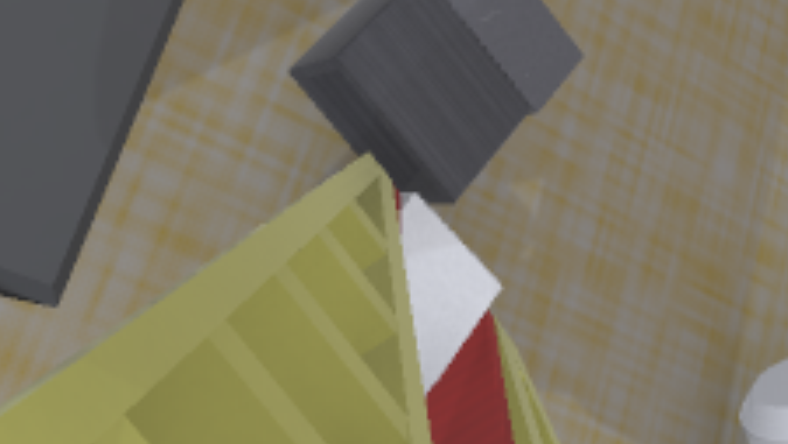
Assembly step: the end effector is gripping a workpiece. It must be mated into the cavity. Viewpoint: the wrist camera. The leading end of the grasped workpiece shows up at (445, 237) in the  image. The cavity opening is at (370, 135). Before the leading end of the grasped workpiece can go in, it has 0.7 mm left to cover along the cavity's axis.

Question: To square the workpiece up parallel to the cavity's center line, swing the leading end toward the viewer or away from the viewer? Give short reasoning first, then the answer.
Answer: If it were straight, the workpiece would be seen about 68° from end-on
It's seen about 71° from end-on
Its back end leans 71 - 68 = 3° away from the viewer, so its leading end points toward the viewer
So: away

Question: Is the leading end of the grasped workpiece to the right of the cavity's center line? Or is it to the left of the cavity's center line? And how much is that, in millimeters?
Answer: right, 14.0 mm

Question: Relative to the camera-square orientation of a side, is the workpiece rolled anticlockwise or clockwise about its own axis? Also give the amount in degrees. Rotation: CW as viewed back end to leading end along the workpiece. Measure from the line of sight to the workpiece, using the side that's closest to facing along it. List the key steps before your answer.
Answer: Across its leading end, its midline runs from (401, 190) to (487, 282)
Square to the camera, that would run from (391, 195) to (500, 280)
So it's rolled about 26° clockwise
So: clockwise, 26 deg

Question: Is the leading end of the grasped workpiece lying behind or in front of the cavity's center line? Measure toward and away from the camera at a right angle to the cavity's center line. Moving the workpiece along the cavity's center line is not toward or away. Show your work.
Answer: Leading end at (445, 237), cavity at (370, 135)
Gap along the axis ≈ 0.7 mm
Pushed straight in, it lands at (448, 233)
Its miss has a component of 21.1 px away from the viewer
Scale that way ≈ 3.45 px/mm
Offset = 21.1 / 3.45 = 6.1 mm
So: behind

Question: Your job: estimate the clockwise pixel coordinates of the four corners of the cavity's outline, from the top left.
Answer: (301, 79), (339, 69), (441, 193), (398, 195)

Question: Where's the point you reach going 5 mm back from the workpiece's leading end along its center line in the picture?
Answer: (420, 271)

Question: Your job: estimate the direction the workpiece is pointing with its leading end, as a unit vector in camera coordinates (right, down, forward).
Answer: [0.58, -0.66, 0.48]

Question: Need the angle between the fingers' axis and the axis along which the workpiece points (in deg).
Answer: 53 deg

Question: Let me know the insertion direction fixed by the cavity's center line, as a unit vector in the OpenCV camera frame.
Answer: [0.60, -0.61, 0.51]

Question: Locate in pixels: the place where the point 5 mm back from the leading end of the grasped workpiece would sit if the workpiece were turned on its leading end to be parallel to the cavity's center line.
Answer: (419, 269)
